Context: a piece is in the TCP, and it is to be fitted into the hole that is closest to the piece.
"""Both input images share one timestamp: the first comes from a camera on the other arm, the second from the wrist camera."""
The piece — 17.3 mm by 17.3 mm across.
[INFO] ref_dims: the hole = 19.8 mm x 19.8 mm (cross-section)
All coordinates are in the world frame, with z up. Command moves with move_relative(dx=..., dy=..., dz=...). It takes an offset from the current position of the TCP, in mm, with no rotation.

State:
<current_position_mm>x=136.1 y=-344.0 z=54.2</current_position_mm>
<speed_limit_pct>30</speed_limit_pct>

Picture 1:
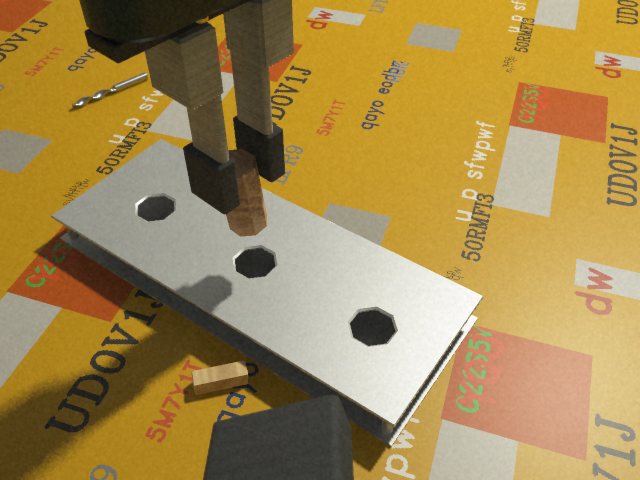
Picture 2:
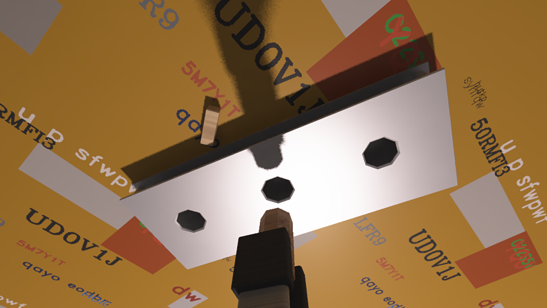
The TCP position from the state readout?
x=136.1 y=-344.0 z=54.2

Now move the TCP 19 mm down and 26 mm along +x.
move_relative(dx=26.0, dy=0.0, dz=-19.0)

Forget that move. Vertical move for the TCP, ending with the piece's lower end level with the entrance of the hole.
move_relative(dx=0.0, dy=0.0, dz=-28.9)
